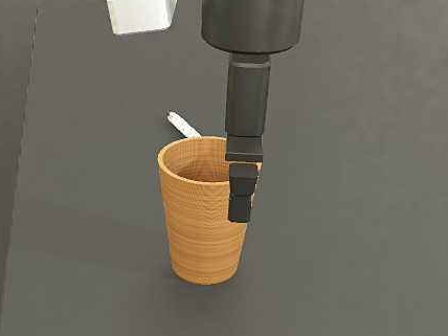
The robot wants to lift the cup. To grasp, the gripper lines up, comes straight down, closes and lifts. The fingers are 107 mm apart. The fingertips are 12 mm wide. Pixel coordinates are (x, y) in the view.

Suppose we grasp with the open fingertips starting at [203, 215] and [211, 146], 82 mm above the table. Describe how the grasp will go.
It's held firmly, and lifts cleanly.
